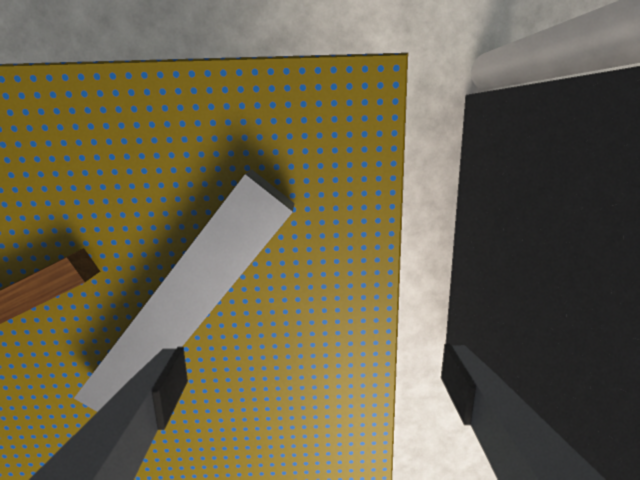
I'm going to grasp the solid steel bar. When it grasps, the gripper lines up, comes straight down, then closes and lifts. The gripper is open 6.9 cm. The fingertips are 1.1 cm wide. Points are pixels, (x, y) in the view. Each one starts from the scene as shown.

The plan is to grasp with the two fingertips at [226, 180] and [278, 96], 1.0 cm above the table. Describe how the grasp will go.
The fingers miss it, and close on air.

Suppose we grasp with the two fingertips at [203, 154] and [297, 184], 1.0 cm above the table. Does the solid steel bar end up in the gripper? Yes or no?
No
